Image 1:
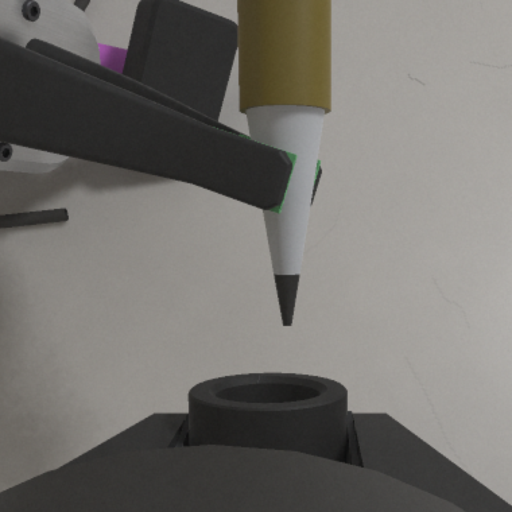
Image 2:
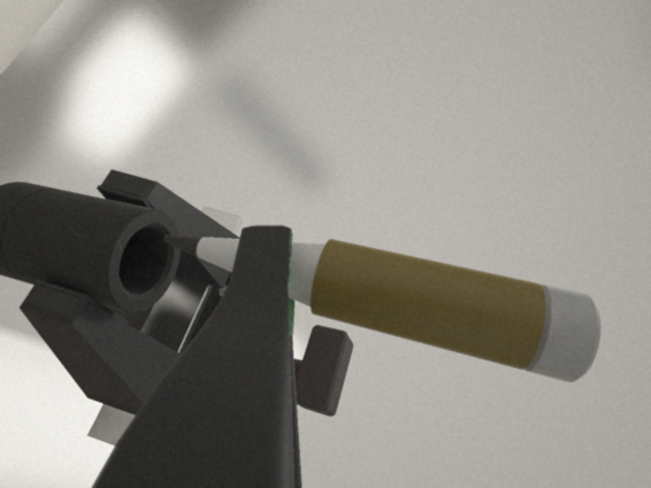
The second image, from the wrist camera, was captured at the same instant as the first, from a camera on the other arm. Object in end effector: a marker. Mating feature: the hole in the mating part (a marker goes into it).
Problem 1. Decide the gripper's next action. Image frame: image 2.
Shift the marker 0.70 cm toward the bottom of the picture and 0.98 cm further from the camera. Then push it straight in.
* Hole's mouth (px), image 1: [268, 388]
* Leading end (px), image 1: [287, 325]
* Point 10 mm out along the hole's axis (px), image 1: [267, 336]
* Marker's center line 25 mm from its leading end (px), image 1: [286, 200]
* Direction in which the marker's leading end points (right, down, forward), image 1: [0.00, 0.99, 0.15]
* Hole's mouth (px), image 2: [148, 261]
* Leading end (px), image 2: [166, 238]
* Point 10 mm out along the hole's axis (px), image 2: [179, 269]
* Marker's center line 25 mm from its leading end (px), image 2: [255, 260]
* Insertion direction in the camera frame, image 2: [-0.95, -0.20, 0.25]
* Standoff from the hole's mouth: 1.04 cm
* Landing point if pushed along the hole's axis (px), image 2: [132, 231]
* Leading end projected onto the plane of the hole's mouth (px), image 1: [287, 375]
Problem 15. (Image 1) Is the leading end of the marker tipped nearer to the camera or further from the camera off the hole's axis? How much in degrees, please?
1 degree further
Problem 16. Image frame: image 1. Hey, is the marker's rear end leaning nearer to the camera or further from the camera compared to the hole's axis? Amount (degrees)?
1 degree nearer
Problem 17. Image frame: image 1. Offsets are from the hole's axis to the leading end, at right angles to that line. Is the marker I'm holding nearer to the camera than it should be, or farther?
It's farther than it should be.
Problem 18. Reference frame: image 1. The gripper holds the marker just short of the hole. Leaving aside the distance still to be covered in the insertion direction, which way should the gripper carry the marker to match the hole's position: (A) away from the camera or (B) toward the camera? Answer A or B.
B
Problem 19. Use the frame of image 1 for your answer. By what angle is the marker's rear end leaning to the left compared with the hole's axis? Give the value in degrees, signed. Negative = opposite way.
0
